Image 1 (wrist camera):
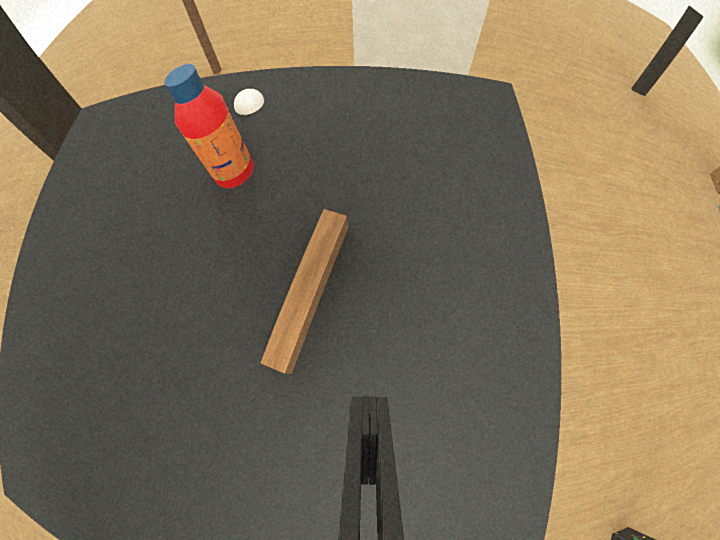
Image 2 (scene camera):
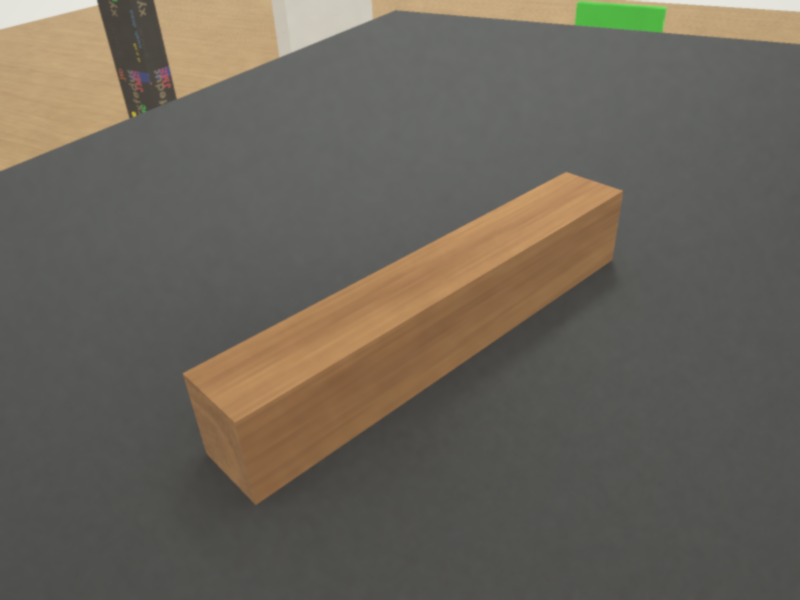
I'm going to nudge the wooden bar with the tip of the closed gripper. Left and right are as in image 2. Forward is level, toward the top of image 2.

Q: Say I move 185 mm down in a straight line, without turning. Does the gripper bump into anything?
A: Yes.
